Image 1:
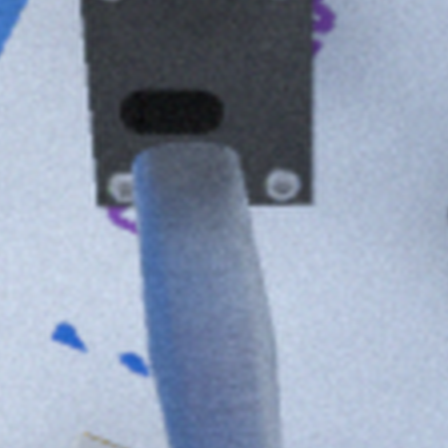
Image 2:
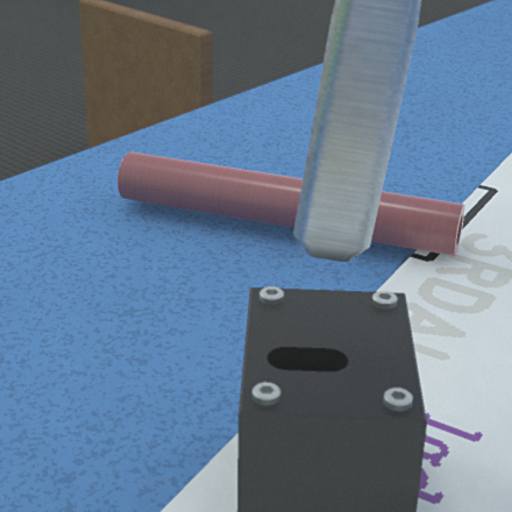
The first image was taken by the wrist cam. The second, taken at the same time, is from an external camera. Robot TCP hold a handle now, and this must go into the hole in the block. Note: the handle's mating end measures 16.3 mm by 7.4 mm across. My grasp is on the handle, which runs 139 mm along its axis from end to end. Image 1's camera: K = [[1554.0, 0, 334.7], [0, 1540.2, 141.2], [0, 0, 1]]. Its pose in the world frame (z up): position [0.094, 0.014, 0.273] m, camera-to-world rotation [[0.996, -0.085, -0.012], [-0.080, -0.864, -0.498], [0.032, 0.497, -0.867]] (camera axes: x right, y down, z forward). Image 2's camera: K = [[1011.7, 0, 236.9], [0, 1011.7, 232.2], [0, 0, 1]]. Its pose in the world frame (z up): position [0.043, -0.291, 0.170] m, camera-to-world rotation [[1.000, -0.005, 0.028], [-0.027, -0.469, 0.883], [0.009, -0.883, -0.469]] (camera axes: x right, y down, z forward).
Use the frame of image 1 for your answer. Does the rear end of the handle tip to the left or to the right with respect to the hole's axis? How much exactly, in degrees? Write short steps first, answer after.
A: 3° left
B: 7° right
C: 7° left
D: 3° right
Leading end at (184, 154)
50 mm back along its center line: (211, 346)
If it were straight, that would be at (163, 352)
The difference has a component of 47.0 px to the right
At about 7.95 px/mm, that's 47.0 / 7.95 = 5.9 mm
Its rear end leans asin(5.9 / 50) = 7° that way, so its leading end points to the left
So: B

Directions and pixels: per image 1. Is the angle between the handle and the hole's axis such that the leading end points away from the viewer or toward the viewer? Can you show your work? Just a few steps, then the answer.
Leading end at (184, 154)
50 mm back along its center line: (211, 346)
If it were straight, that would be at (163, 352)
The difference has a component of 9.7 px toward the viewer
At about 6.29 px/mm, that's 9.7 / 6.29 = 1.5 mm
Its rear end leans asin(1.5 / 50) = 2° that way, so its leading end points away from the viewer
So: away

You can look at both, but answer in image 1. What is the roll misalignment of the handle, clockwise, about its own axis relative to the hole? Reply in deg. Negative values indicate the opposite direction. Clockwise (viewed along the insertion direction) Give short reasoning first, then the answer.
Across its leading end, its midline runs from (152, 156) to (216, 153)
Matched to the hole, that would run from (152, 157) to (216, 152)
So it's rolled about 2° clockwise
So: 2

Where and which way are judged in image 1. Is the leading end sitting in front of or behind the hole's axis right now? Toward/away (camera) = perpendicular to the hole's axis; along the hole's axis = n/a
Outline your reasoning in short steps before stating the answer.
Image 1: leading end at (184, 154), hole at (172, 112)
Image 2: leading end at (328, 254), hole at (307, 359)
Let g be the gap along the axis, d the offset away from image 1's camera, and s the offset to the right in image 1
s ≈ 2.7 mm
In image 1 it looks 6.3 mm out along the axis: 0.48 g + 0.88 d - 0.01 s = 6.3
In image 2 it looks 22.1 mm out along the axis: 0.82 g - 0.57 d - 0.06 s = 22.1
Solving: g = 23.3 mm, d = -5.5 mm
So: in front

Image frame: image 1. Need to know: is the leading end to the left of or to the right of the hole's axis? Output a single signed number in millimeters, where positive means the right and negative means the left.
2.7

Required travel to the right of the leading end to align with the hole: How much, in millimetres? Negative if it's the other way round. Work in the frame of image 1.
-2.7
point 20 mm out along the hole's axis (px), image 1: (164, 172)
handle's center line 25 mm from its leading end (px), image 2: (349, 146)
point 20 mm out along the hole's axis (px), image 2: (311, 280)
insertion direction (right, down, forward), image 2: [-0.01, 0.88, 0.47]
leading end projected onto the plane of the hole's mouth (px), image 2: (323, 346)
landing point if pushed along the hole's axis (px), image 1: (191, 85)

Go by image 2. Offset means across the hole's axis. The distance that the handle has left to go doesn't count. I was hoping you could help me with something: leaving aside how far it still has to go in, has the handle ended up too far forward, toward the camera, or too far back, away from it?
back

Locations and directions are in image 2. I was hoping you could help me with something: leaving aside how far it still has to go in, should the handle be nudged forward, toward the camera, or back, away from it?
forward
